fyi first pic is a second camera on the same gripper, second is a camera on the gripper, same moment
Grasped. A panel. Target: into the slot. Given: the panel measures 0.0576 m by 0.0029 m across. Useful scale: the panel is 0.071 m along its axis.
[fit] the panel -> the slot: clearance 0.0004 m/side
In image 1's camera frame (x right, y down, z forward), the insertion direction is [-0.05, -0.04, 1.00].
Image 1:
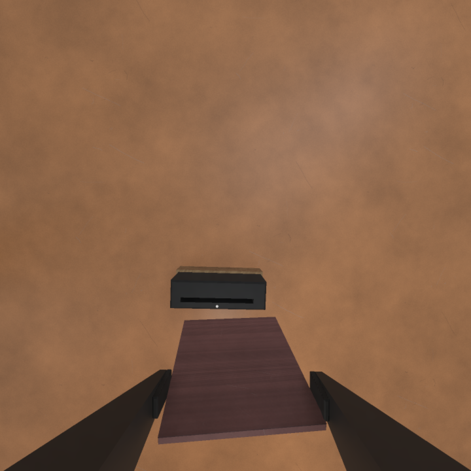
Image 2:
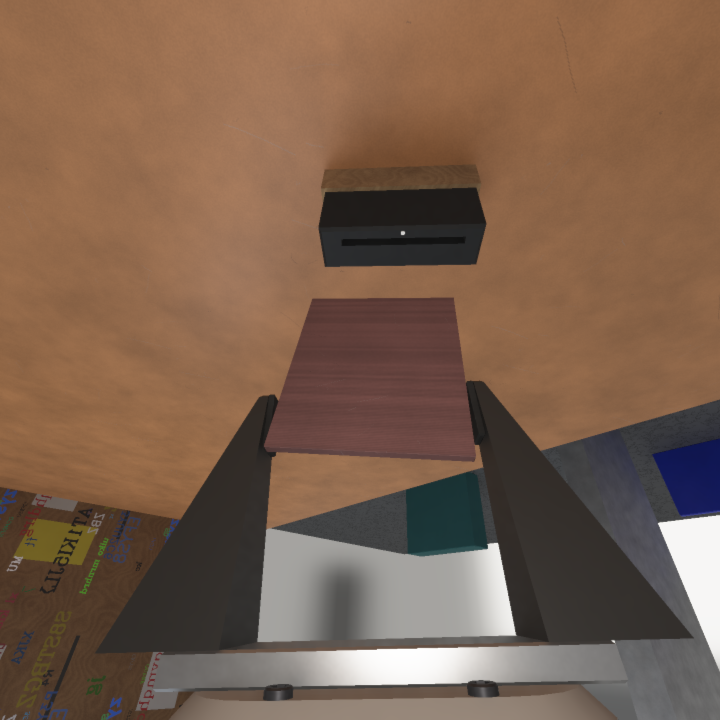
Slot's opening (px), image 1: (217, 300)
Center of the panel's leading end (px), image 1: (230, 320)
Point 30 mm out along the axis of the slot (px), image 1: (215, 314)
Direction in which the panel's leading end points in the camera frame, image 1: [-0.09, -0.19, 0.98]
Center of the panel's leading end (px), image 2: (381, 300)
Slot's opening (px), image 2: (402, 241)
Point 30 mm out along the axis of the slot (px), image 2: (404, 284)
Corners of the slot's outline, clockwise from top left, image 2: (340, 239), (466, 236), (464, 243), (341, 246)
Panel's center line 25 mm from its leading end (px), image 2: (377, 341)
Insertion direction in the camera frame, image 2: [0.05, -0.80, 0.59]
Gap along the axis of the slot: 39 mm
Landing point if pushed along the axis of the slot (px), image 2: (382, 242)
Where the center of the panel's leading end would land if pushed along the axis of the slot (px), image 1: (229, 300)
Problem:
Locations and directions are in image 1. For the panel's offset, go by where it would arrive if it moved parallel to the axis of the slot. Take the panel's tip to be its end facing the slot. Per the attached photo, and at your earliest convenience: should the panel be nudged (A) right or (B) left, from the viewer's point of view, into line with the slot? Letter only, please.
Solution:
B
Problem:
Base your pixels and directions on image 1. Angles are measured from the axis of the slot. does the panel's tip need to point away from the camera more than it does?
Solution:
yes
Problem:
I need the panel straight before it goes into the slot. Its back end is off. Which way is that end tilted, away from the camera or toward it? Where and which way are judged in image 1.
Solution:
Away from the camera.
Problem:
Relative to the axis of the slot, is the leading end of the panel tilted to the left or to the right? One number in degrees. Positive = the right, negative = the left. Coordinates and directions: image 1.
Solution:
-2.5
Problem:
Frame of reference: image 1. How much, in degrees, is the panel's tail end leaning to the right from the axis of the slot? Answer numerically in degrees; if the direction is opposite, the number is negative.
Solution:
2.5
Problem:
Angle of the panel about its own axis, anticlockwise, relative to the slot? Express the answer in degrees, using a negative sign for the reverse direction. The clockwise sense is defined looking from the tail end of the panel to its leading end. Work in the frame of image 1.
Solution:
2.0
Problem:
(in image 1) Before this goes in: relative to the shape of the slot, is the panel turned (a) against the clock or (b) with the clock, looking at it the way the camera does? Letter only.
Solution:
a
